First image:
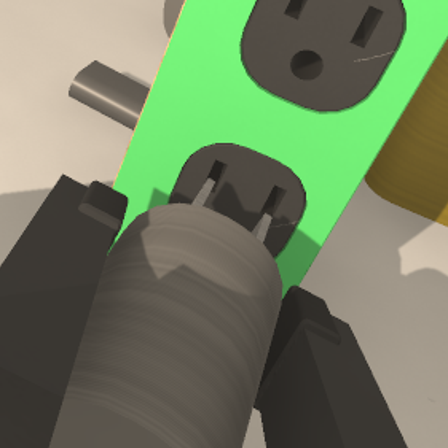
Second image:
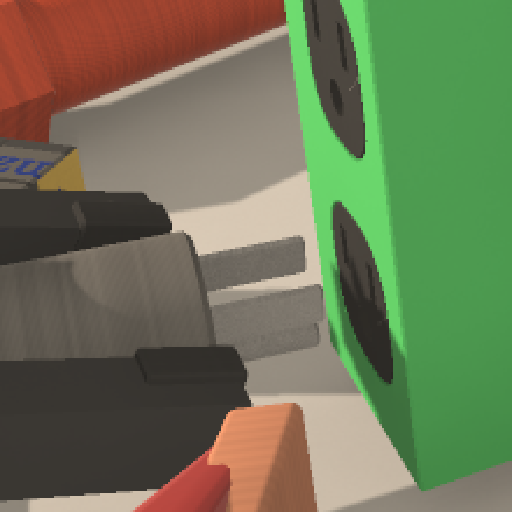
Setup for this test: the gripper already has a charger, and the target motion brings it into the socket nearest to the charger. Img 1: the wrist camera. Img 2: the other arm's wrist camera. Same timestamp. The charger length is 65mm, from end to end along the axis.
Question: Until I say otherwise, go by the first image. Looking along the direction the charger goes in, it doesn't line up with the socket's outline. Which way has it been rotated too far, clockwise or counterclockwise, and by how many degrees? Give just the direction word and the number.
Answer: clockwise 7
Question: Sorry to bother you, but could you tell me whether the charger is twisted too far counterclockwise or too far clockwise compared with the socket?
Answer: Clockwise
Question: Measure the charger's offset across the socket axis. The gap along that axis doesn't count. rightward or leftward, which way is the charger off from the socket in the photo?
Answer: leftward
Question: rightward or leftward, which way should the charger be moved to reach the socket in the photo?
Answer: rightward
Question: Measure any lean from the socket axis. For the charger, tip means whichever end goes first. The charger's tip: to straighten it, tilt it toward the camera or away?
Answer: Toward, by 3°.
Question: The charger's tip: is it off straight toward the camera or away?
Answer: Away, by 3°.
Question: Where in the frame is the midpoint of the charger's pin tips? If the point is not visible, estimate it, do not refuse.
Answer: (220, 226)
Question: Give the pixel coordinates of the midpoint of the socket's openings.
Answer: (234, 208)
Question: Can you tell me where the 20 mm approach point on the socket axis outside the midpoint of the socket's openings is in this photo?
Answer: (217, 268)
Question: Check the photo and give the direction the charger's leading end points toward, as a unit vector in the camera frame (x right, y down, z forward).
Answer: [0.27, -0.39, 0.88]
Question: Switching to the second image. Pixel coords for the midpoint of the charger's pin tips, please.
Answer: (315, 302)
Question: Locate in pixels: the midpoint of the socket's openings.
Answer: (361, 292)
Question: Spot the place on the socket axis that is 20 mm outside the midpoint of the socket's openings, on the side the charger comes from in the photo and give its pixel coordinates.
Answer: (240, 329)
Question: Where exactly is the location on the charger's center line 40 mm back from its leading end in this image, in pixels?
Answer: (57, 357)
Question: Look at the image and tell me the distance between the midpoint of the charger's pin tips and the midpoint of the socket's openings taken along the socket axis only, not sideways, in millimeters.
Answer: 7.2 mm
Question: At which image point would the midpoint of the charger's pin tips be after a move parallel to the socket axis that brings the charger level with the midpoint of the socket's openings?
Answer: (358, 289)
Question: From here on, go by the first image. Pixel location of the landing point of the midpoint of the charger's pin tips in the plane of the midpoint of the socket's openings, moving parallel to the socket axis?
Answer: (226, 206)
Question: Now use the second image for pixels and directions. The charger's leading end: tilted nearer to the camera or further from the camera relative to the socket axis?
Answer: Nearer
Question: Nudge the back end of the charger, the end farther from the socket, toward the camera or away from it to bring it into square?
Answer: Toward the camera
